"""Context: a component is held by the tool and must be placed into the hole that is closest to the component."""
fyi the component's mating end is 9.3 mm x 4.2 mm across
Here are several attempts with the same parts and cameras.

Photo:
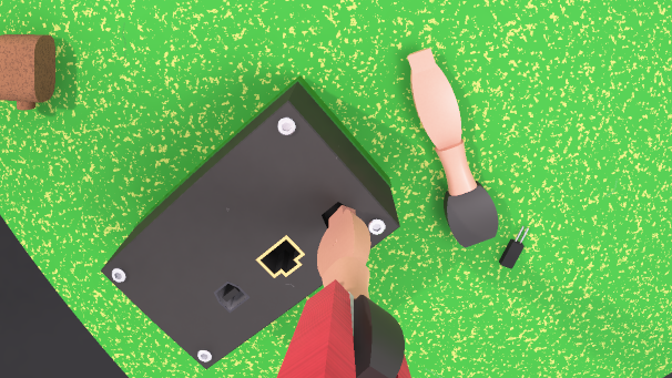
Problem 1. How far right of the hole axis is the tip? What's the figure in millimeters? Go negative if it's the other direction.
1.7

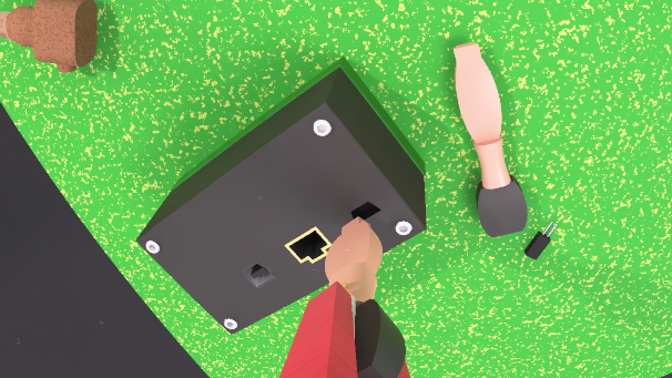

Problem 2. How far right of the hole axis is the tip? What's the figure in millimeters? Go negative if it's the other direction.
-2.4

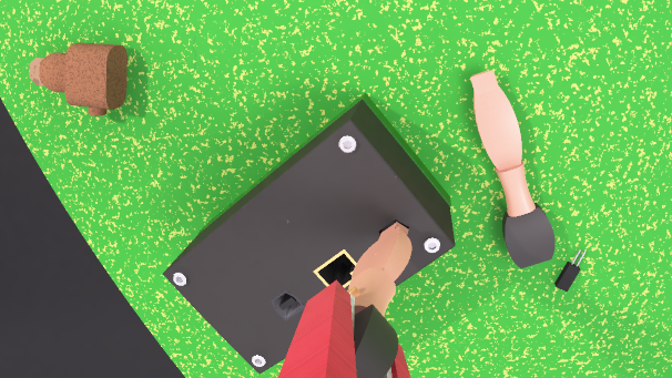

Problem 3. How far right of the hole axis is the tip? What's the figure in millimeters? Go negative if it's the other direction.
0.5

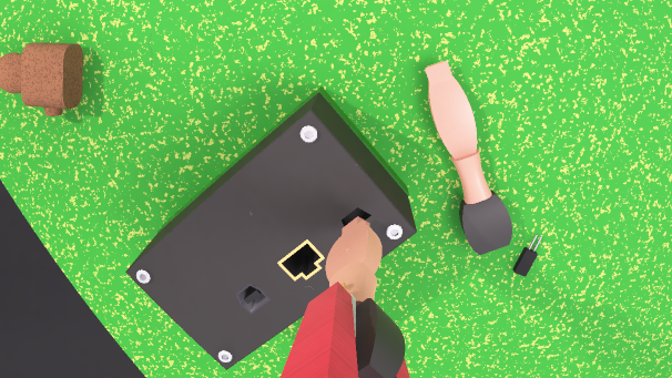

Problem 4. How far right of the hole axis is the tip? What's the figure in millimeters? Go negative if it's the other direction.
0.0
